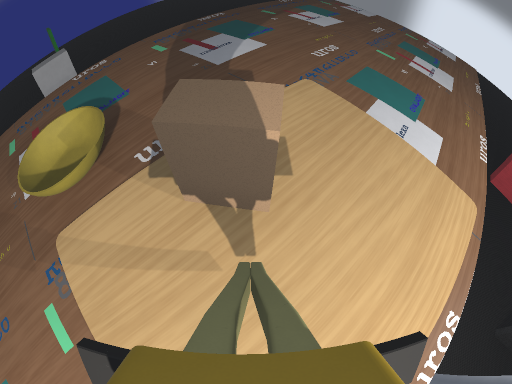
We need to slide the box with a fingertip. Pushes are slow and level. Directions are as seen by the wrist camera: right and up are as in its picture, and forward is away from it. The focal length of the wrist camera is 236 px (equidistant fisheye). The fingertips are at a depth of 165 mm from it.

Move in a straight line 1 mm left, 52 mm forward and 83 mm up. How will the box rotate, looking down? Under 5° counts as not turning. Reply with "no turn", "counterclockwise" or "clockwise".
counterclockwise

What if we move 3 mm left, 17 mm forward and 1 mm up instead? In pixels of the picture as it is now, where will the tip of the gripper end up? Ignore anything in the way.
(247, 263)

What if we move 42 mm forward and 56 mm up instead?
(251, 193)

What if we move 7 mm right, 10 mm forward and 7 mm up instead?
(259, 257)

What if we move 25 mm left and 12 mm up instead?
(216, 254)

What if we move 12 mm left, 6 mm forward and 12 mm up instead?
(234, 253)

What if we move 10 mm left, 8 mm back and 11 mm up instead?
(236, 260)

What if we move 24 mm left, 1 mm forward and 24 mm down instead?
(219, 298)
